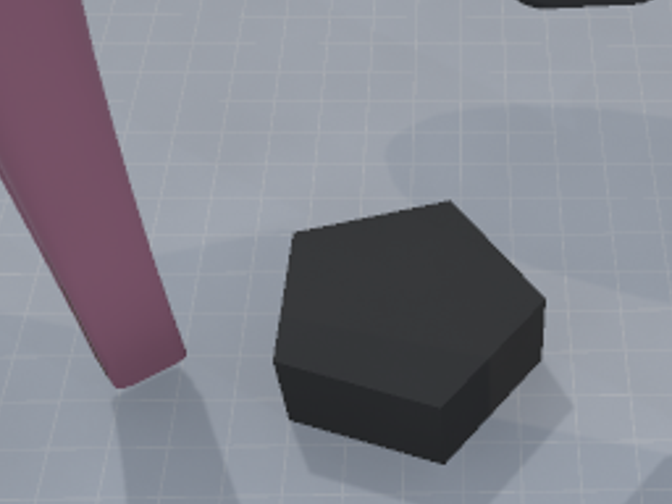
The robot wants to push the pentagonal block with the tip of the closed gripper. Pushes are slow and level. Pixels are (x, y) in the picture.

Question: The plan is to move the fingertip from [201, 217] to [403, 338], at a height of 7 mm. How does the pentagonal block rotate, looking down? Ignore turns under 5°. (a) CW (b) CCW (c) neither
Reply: c
